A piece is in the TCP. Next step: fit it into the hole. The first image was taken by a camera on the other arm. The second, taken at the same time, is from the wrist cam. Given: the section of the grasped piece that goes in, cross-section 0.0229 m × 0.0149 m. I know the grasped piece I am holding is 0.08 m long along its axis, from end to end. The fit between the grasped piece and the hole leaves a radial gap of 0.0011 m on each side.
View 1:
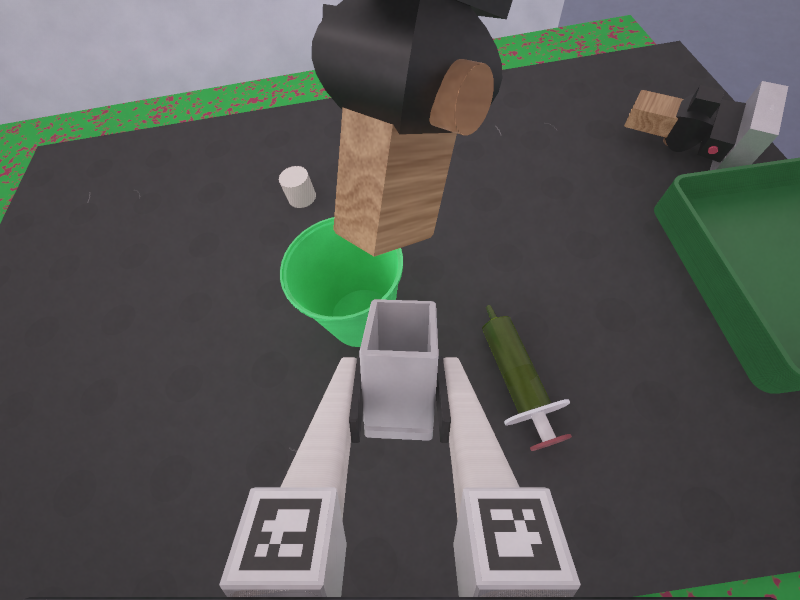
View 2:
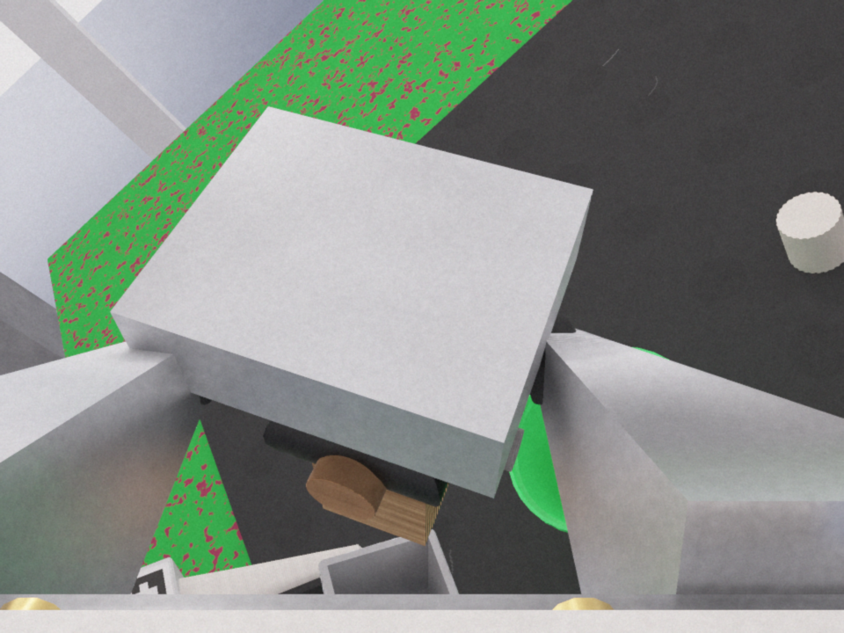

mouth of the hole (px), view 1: [401, 324]
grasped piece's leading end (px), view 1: [384, 235]
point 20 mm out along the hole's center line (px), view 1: [401, 263]
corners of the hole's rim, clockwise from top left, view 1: [377, 302], [429, 303], [430, 352], [367, 349]
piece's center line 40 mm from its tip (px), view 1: [412, 60]
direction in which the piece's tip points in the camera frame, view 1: [-0.17, 0.82, 0.54]
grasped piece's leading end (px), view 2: [387, 497]
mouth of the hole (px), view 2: [388, 581]
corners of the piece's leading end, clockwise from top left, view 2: [353, 453], [446, 485], [423, 545], [326, 509]
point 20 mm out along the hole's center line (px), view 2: [384, 536]
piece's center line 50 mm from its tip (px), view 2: [376, 370]
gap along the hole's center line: 26.8 mm
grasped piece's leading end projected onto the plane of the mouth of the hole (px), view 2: [391, 561]
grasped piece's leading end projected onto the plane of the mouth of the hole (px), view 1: [386, 320]
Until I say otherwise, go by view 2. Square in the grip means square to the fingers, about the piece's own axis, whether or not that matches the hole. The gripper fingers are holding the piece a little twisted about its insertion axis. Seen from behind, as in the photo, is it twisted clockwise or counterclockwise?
Clockwise
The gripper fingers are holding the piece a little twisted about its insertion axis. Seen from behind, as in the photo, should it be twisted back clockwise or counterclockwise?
Counterclockwise
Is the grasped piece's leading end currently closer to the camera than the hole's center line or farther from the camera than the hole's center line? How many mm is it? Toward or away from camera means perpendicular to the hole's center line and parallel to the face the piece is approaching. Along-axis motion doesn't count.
farther, 5.1 mm
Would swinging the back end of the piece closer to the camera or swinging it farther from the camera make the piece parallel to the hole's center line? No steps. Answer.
farther
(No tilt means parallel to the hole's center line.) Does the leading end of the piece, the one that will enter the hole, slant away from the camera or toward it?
away
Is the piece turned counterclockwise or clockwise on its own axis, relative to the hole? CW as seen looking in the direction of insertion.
clockwise
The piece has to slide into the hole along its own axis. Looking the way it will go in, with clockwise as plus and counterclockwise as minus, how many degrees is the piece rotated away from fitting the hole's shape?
+38.9°
